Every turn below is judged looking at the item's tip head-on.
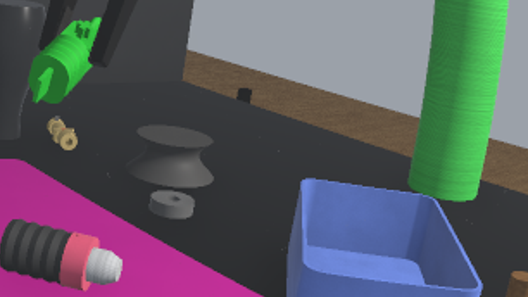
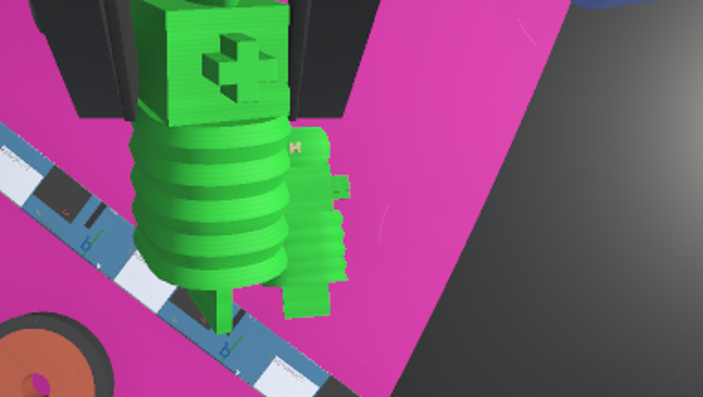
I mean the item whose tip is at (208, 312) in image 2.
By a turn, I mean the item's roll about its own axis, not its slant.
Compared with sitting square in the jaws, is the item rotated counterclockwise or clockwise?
Clockwise
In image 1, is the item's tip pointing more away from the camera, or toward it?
Toward
